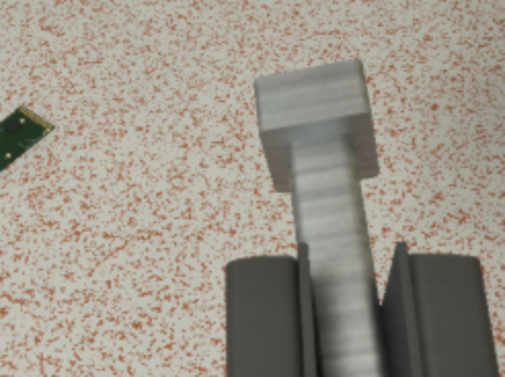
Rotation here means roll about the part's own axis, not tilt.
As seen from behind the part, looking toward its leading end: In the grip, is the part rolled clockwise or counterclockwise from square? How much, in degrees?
counterclockwise, 11 deg
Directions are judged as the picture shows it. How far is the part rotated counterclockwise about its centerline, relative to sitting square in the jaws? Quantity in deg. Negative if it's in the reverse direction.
11
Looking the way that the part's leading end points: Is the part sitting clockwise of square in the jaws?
no
